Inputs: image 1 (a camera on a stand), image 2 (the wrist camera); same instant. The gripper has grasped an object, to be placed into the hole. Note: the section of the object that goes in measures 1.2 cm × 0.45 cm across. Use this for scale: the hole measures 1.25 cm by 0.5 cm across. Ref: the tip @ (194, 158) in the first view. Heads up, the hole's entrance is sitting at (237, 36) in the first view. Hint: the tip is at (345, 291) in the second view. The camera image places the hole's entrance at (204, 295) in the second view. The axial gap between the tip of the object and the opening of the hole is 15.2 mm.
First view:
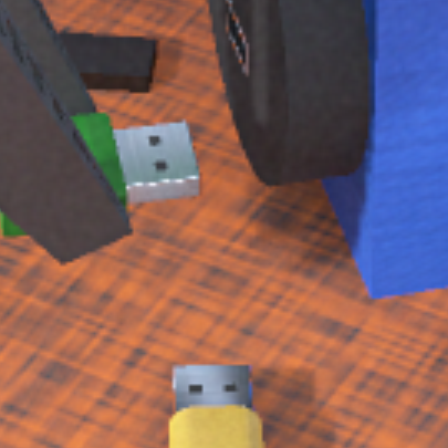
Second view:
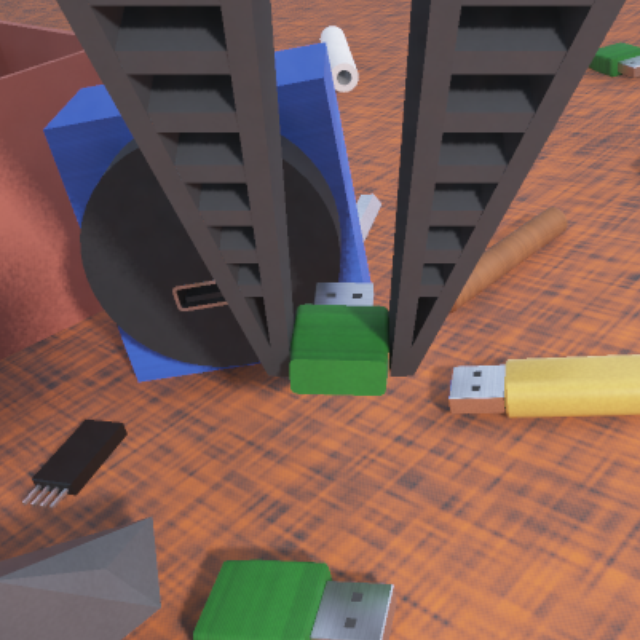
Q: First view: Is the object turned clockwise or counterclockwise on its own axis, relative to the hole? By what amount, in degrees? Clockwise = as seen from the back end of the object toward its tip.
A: clockwise, 10.4°
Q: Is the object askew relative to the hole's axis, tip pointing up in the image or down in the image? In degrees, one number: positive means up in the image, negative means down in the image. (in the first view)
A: -1.6
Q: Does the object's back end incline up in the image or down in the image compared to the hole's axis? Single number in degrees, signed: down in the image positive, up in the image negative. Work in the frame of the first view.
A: -1.6
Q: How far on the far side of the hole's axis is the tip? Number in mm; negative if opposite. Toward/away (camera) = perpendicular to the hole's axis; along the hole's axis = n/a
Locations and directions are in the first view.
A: -28.4
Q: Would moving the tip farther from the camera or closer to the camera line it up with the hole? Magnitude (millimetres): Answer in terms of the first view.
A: farther, 28.4 mm
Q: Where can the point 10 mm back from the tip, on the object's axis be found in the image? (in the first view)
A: (130, 166)
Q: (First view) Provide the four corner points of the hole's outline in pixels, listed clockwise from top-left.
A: (228, 2), (246, 46), (246, 71), (228, 26)
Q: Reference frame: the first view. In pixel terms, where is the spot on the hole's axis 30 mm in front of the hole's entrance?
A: (57, 63)
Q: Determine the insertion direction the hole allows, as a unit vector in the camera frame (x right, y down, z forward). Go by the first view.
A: [0.98, -0.14, 0.13]
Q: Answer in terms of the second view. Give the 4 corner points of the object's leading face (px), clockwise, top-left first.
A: (316, 281), (374, 282), (373, 301), (316, 300)
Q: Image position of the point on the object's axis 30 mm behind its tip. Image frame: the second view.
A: (338, 373)
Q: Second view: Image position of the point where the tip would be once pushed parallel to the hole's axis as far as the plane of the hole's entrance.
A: (345, 258)
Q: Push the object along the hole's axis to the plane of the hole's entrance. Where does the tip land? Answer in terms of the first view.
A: (289, 143)
